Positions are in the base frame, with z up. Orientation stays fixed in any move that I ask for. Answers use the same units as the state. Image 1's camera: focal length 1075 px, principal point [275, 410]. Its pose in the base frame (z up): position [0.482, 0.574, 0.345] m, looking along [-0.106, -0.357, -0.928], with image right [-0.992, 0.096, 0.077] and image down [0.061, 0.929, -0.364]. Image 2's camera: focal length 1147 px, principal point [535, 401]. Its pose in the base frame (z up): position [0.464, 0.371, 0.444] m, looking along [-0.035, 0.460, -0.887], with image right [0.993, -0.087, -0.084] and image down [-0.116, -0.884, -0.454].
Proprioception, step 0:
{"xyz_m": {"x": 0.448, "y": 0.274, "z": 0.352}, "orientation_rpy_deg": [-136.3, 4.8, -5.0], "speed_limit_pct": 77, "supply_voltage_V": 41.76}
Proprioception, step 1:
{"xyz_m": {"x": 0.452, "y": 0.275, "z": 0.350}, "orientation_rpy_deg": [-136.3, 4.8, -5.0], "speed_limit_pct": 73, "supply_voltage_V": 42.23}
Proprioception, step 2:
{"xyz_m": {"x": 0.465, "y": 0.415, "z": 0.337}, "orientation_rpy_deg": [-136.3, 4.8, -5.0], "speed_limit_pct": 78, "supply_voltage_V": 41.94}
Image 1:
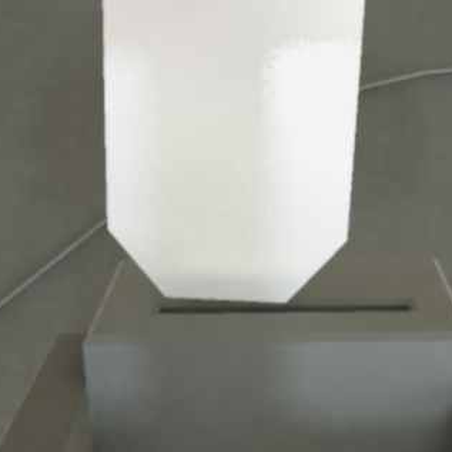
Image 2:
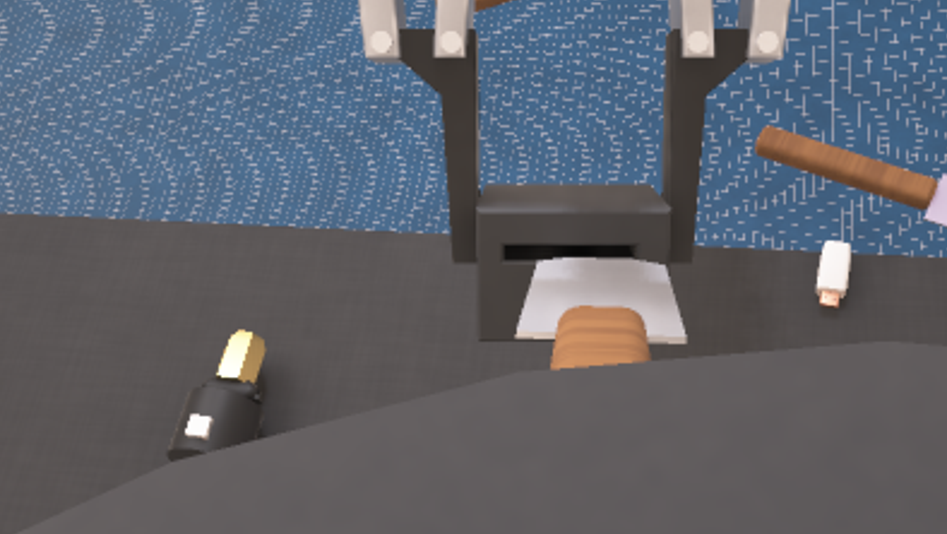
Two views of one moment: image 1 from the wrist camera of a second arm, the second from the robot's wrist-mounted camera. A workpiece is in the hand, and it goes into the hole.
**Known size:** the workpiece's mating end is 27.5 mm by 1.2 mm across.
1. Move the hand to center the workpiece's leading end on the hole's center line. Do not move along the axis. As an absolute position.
{"x": 0.458, "y": 0.416, "z": 0.338}
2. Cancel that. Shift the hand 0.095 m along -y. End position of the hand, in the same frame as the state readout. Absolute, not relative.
{"x": 0.465, "y": 0.320, "z": 0.337}
